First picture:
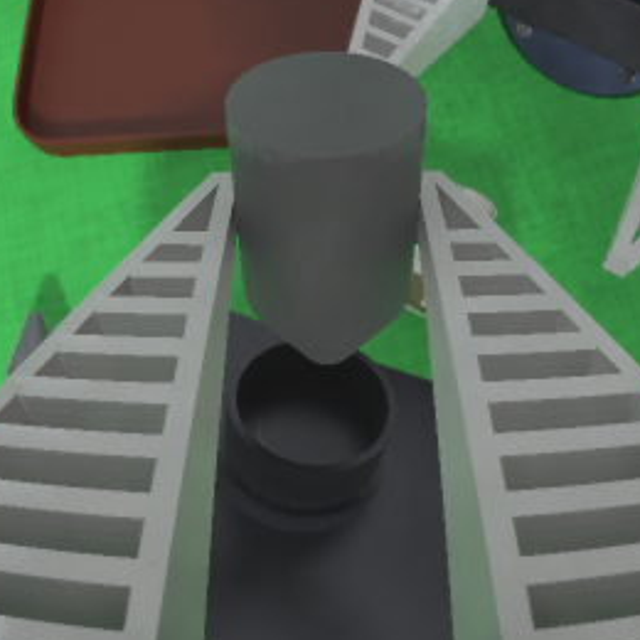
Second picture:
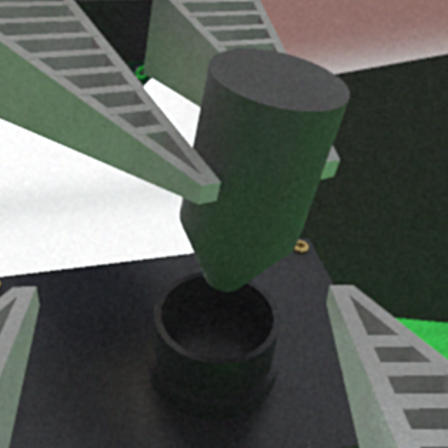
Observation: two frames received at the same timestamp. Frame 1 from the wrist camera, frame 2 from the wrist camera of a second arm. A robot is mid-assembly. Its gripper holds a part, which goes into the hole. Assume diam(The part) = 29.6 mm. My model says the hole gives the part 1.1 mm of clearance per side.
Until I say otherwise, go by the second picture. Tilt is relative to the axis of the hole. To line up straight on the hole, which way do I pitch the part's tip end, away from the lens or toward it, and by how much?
Away from the lens, 5°
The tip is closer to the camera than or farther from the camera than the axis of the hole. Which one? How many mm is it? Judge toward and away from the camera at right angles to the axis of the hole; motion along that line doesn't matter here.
Closer, 2.0 mm
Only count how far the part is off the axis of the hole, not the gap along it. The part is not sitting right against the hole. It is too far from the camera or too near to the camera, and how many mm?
Too near to the camera, by 2.0 mm.
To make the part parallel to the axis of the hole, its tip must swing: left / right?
Right
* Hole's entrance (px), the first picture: (313, 399)
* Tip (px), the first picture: (327, 344)
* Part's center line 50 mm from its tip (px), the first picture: (326, 126)
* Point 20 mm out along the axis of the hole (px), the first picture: (327, 338)
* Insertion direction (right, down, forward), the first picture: [-0.14, 0.79, 0.60]
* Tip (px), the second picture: (223, 278)
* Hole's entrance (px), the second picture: (217, 314)
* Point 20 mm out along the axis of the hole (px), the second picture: (222, 261)
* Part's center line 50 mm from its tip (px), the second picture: (273, 100)
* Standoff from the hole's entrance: 15.8 mm
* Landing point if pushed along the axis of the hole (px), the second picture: (219, 319)
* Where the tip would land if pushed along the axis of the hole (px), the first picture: (316, 392)
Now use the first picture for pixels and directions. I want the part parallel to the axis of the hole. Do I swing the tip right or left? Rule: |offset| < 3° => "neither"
Left
